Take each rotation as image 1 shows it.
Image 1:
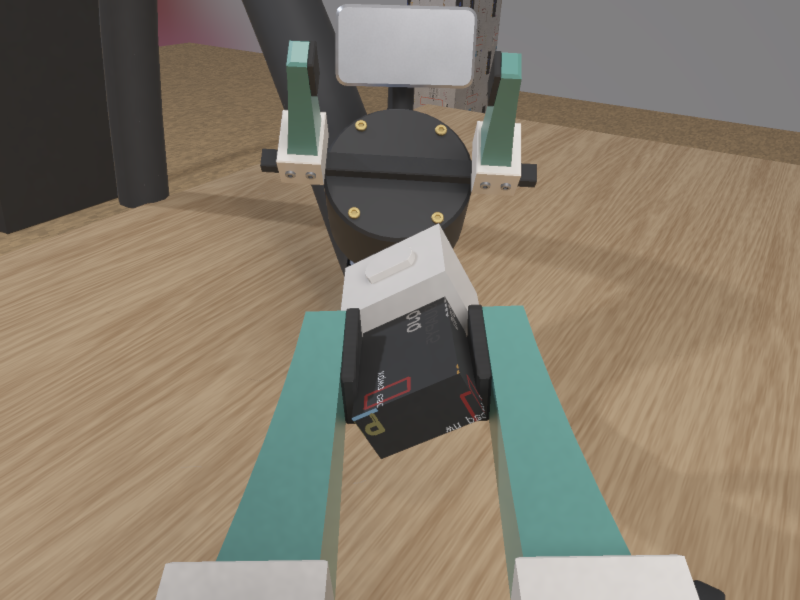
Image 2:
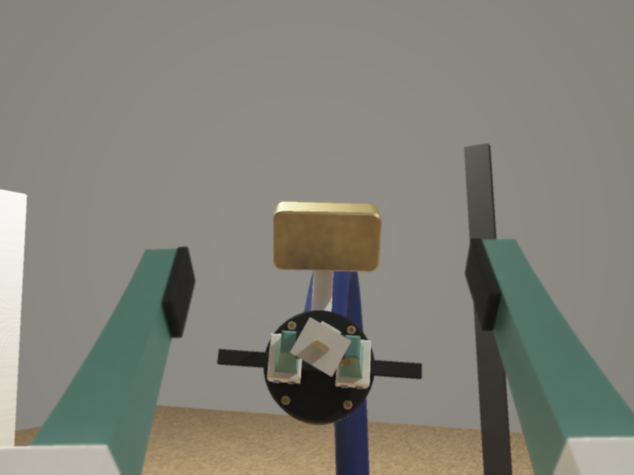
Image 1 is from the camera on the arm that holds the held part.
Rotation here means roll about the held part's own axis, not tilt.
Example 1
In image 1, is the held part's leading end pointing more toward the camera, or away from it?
Away
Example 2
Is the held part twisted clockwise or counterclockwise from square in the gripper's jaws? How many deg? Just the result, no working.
26 degrees counterclockwise
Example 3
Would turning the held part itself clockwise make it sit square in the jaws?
Yes
